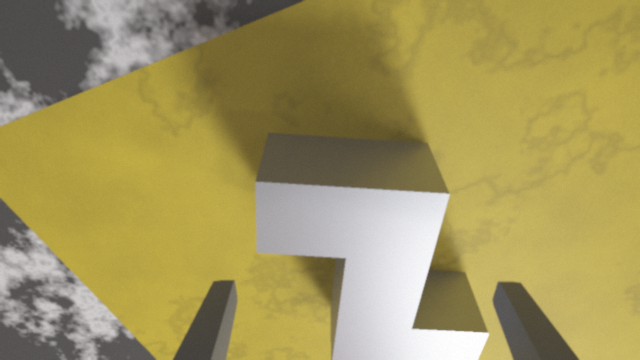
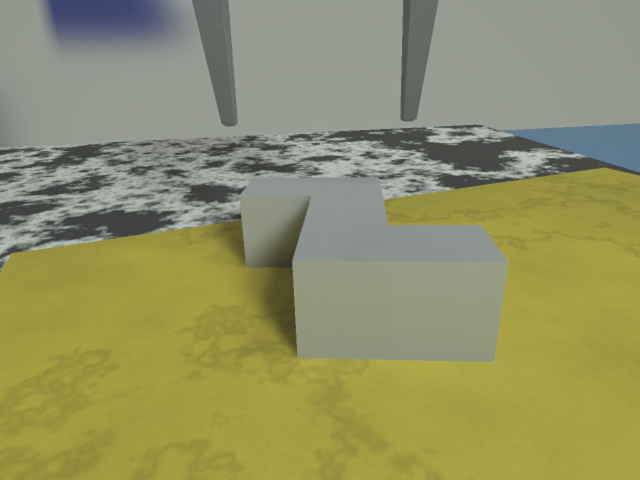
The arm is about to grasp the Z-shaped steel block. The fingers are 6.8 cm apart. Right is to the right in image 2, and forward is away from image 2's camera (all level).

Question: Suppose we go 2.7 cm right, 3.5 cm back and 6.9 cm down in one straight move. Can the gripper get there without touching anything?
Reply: No.
